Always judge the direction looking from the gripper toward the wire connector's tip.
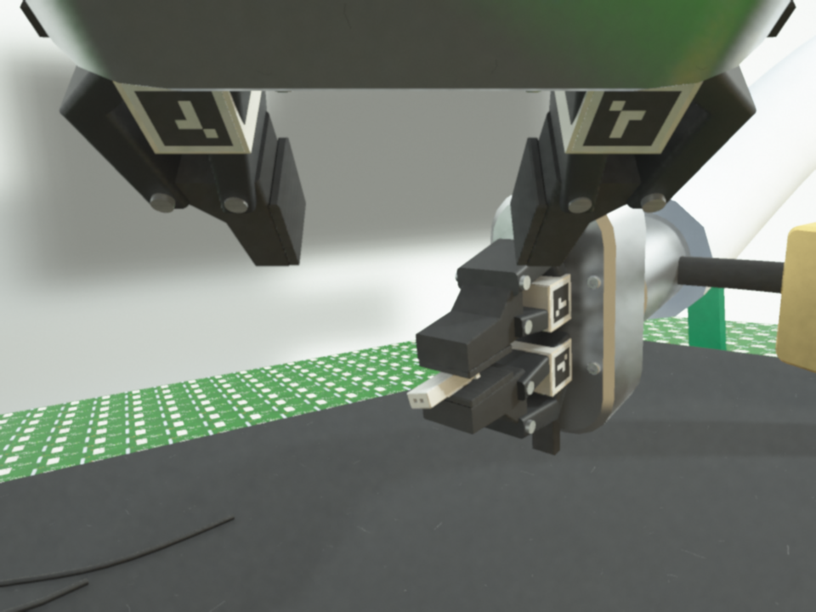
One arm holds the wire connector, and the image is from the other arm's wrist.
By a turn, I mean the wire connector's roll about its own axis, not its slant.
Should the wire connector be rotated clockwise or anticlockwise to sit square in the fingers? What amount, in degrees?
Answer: anticlockwise, 14°
